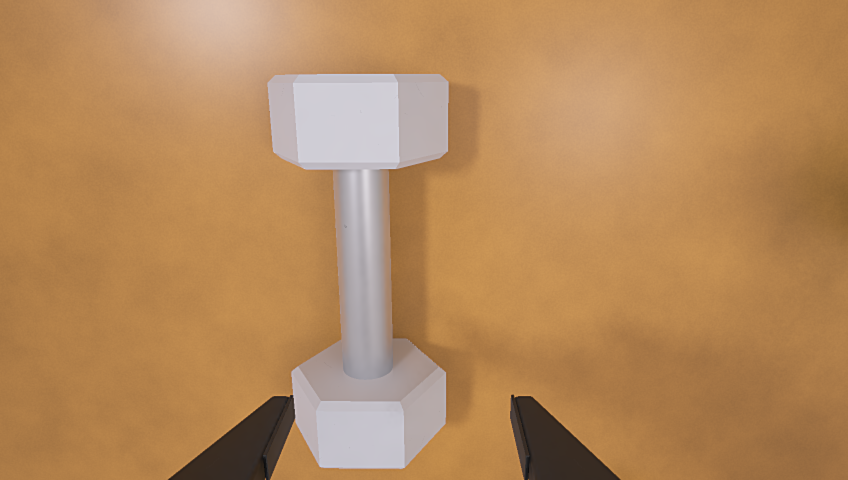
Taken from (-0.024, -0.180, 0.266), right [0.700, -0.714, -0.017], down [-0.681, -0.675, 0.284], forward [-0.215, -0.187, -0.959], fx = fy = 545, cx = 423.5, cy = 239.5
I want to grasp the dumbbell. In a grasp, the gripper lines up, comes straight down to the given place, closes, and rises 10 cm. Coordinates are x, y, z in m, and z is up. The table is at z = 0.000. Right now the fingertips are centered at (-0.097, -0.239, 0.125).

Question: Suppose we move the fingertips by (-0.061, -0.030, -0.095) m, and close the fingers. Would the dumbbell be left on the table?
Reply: Yes.

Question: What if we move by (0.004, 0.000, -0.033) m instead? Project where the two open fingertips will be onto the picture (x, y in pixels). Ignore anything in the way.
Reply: (325, 345) and (507, 344)

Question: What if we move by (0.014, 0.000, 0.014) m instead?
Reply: (317, 404) and (557, 404)

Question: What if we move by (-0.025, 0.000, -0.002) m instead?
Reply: (242, 453) and (449, 453)

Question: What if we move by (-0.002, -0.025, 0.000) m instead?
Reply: (351, 460) and (561, 461)

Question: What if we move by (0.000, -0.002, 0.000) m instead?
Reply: (300, 411) and (515, 411)

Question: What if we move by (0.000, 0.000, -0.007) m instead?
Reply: (300, 393) and (507, 393)

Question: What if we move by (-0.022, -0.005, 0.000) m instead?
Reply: (259, 460) and (467, 461)

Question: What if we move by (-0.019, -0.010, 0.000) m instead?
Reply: (280, 464) and (488, 465)
